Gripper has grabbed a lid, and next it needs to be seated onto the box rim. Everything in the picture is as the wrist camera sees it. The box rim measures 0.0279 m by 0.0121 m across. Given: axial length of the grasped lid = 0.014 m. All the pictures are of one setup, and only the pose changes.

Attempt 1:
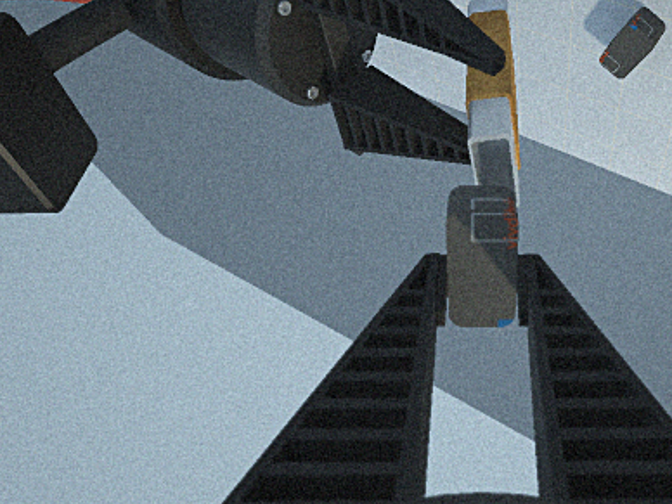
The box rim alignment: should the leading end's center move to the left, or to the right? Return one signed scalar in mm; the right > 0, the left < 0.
3.7

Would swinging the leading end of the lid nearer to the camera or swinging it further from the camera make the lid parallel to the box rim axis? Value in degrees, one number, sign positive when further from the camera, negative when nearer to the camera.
-17

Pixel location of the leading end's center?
(481, 243)

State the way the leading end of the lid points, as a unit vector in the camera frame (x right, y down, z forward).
[-0.02, -0.55, 0.83]

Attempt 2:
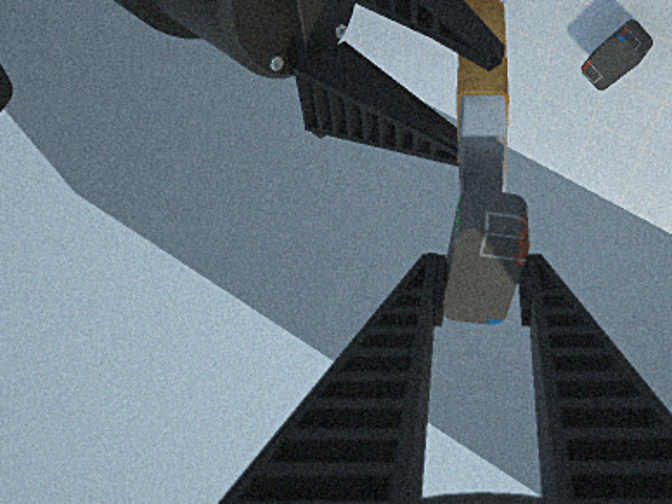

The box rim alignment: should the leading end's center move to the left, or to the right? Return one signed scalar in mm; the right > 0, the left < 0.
-0.2

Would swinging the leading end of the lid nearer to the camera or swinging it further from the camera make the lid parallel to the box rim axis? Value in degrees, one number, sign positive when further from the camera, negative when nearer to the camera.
-2

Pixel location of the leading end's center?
(483, 240)

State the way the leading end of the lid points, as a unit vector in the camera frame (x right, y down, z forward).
[-0.01, -0.75, 0.66]

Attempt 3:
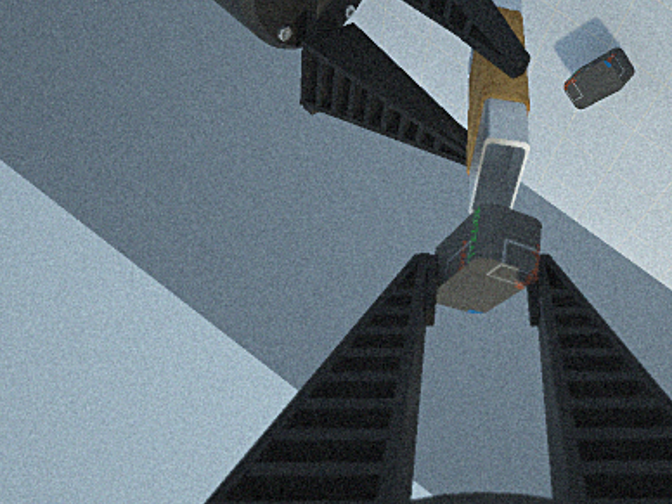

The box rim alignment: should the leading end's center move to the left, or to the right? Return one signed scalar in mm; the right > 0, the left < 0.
3.3

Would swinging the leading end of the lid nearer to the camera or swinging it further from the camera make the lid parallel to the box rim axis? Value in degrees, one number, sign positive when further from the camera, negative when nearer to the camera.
16

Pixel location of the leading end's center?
(485, 237)

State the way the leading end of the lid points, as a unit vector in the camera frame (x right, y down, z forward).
[0.10, -0.92, 0.39]

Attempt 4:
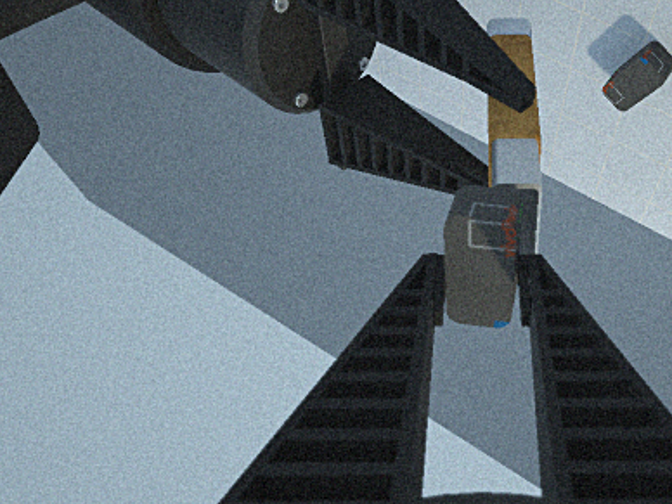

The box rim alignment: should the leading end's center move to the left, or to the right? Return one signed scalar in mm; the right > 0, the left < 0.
7.4

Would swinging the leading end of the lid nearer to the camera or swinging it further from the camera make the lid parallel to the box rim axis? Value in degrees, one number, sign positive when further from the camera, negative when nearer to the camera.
-11

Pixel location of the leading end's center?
(487, 242)

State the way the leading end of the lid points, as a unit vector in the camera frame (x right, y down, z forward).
[0.14, -0.63, 0.76]

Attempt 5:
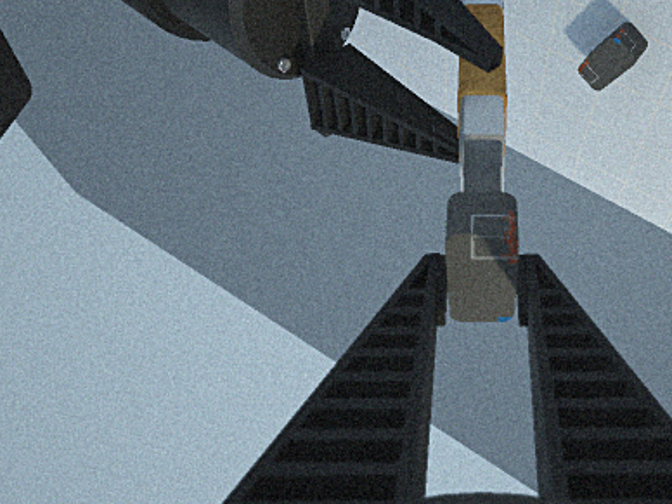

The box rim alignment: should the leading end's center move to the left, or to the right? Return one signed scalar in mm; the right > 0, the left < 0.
0.0

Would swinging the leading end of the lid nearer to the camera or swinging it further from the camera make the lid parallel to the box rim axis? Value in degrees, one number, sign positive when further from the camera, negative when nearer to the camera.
0

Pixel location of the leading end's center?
(482, 239)

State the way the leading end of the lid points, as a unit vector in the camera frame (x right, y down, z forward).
[-0.01, -0.77, 0.63]

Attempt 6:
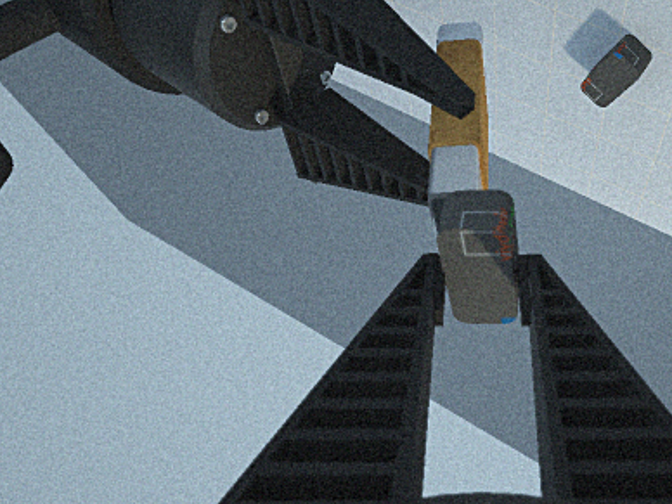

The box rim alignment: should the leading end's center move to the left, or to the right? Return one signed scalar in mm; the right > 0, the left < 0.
-6.8

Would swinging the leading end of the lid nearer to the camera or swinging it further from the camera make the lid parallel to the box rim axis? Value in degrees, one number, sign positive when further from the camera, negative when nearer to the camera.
-3

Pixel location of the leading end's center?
(485, 240)

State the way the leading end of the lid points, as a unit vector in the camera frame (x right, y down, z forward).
[0.09, -0.74, 0.67]

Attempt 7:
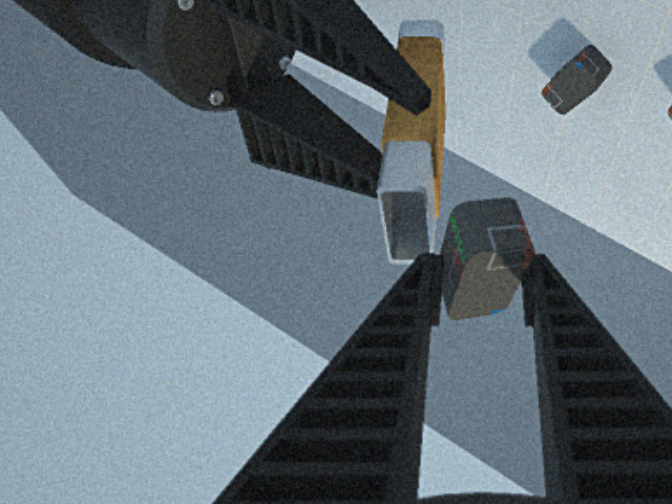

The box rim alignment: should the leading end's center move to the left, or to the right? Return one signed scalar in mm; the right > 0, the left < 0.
-17.1

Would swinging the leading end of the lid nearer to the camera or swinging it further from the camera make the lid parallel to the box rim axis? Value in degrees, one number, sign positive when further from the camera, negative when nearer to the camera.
11

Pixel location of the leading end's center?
(473, 238)

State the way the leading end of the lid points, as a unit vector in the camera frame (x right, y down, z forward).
[-0.28, -0.86, 0.42]

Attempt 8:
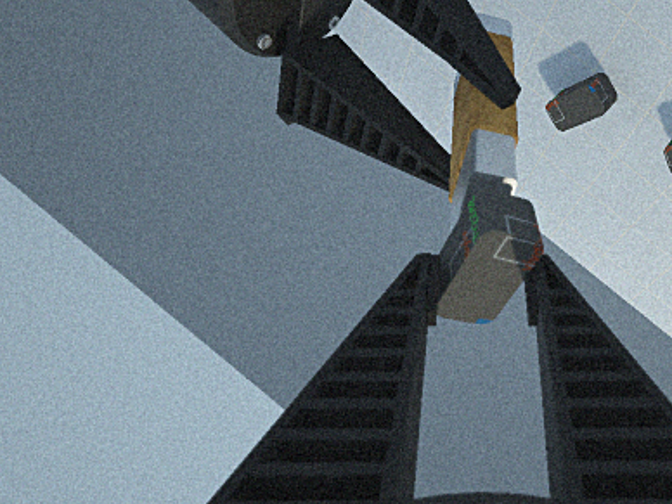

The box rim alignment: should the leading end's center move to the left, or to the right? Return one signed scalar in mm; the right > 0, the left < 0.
0.3

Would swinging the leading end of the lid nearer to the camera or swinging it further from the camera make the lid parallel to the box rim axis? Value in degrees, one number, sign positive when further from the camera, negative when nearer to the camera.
0

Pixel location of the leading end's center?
(480, 239)

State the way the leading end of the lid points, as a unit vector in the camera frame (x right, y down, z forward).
[-0.13, -0.77, 0.62]
